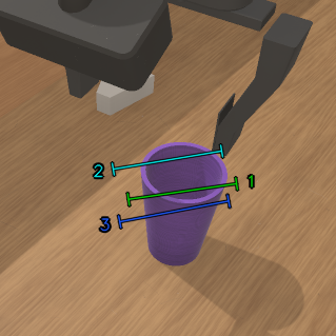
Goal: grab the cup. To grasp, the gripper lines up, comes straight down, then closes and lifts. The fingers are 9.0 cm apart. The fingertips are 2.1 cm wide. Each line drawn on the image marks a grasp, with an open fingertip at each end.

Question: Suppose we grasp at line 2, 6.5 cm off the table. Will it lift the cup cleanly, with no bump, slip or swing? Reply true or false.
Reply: false
